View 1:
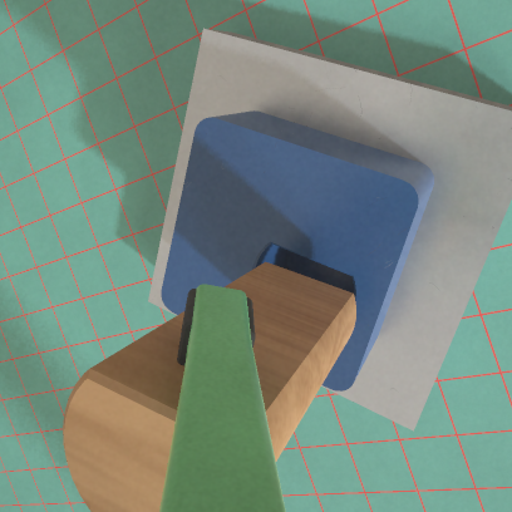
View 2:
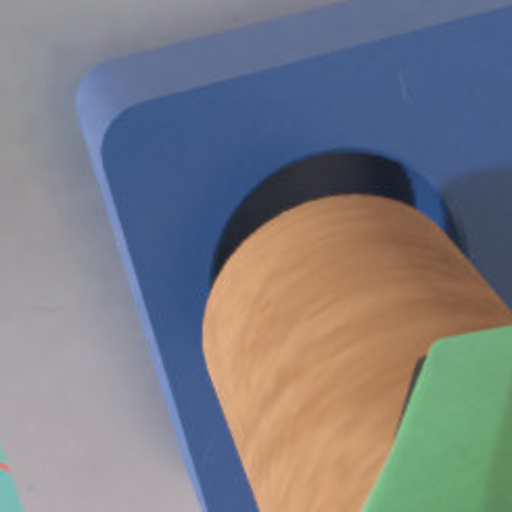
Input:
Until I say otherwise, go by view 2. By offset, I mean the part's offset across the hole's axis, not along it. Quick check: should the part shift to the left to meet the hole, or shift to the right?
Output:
It should shift to the right.

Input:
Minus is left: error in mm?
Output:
-4.4 mm

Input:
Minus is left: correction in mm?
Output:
4.4 mm

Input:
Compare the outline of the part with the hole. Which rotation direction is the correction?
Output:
Clockwise

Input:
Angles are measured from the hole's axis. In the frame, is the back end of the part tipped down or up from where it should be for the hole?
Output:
down

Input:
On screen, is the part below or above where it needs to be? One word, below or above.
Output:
below

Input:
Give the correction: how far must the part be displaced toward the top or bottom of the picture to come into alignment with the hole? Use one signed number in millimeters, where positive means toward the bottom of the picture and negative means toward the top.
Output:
-1.0 mm

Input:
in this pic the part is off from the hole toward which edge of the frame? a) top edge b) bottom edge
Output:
b
